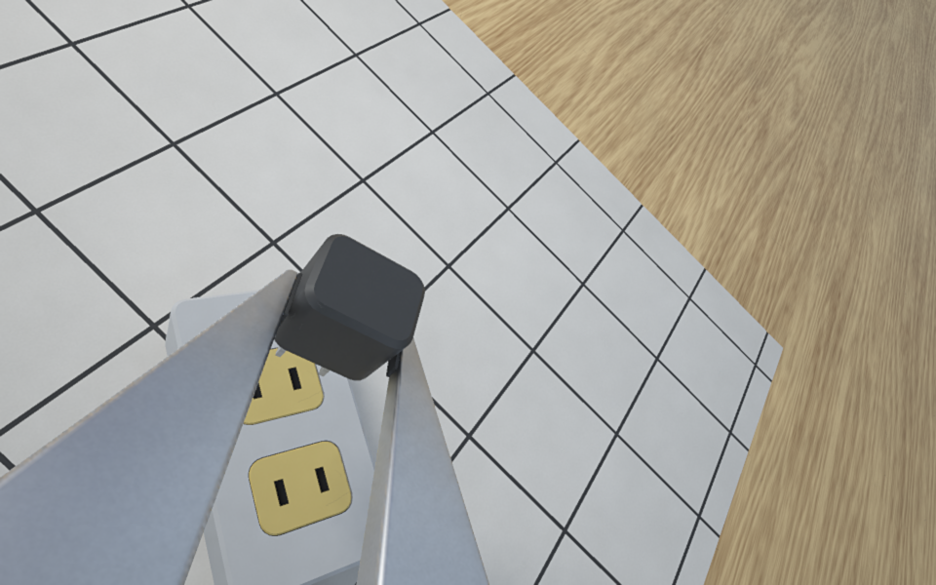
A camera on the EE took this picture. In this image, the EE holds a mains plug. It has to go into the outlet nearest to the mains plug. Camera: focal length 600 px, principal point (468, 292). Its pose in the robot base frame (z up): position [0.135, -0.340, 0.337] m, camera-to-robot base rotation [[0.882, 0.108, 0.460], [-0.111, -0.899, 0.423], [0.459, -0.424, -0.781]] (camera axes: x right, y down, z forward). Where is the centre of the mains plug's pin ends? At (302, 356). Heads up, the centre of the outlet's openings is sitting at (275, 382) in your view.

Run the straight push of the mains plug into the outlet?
No. Swing the mains plug's top 6° left and 2° down in the image, pivoting on its lower end. Turn it 35° counterclockwise, as seen from its top. Move the mains plug 0.8 mm left and 3.7 mm up in the image. Then guide it straight in.
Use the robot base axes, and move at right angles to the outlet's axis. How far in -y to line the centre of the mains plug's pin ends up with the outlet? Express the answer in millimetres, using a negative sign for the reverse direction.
-3.8
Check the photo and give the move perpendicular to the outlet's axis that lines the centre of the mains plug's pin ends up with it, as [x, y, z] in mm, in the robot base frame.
[-0.3, 3.8, 0.0]
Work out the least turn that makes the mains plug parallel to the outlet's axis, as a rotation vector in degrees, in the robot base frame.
[1, -6, 0]
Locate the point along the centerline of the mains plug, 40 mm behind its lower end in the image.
(365, 293)
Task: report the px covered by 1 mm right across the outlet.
3.2
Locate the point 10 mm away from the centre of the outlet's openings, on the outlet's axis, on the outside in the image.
(282, 372)
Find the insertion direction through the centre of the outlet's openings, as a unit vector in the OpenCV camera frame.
[-0.46, 0.42, 0.78]
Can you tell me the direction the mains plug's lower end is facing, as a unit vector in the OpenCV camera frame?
[-0.55, 0.43, 0.71]
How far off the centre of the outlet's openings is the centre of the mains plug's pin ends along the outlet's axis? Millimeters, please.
35.0 mm
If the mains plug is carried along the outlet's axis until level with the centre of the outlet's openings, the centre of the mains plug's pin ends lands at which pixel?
(276, 394)
